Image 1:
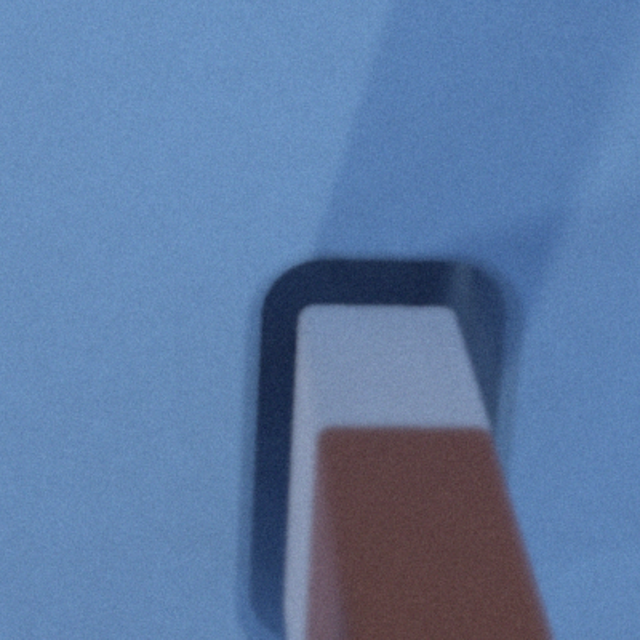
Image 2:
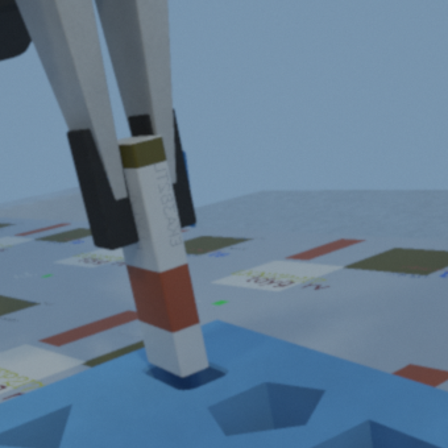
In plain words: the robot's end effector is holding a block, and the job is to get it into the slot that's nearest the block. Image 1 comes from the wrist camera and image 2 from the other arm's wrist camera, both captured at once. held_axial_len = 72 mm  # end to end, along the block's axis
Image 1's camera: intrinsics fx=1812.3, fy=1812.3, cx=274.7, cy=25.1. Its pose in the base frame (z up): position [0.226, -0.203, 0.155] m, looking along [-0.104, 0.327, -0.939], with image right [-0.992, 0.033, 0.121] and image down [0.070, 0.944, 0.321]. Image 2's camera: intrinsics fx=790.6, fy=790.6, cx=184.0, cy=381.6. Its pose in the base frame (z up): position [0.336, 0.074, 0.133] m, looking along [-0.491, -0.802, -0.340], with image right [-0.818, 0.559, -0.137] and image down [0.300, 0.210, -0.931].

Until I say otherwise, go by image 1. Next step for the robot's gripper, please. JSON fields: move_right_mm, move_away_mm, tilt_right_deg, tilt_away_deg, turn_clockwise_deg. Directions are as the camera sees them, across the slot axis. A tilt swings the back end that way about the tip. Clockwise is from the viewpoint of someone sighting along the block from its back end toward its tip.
{"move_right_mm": 0.6, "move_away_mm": 1.7, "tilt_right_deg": 0, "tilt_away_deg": 0, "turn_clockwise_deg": 0}

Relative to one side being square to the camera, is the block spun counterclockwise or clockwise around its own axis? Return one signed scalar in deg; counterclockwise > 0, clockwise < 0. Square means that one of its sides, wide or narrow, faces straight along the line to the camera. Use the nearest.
-12.2
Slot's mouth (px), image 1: (376, 466)
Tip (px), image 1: (367, 464)
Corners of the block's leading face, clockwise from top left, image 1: (299, 303), (456, 305), (430, 615), (283, 615)
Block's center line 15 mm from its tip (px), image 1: (392, 603)
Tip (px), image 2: (177, 364)
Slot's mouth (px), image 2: (183, 370)
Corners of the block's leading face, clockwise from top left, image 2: (147, 362), (173, 351), (210, 366), (182, 378)
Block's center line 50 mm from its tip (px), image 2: (144, 212)
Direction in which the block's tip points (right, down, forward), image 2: [0.20, 0.91, 0.37]
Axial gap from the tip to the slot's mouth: 2.3 mm
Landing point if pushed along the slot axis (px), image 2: (179, 370)
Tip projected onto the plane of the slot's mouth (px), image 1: (364, 446)

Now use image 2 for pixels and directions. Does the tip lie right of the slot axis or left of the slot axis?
Left

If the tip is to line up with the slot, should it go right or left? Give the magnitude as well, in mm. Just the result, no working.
Right, 1.5 mm

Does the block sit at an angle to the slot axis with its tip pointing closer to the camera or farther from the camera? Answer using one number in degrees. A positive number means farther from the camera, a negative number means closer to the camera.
-0.2

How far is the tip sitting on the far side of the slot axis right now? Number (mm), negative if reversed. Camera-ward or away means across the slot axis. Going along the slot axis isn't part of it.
1.0

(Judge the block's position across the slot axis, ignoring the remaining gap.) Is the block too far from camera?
Yes
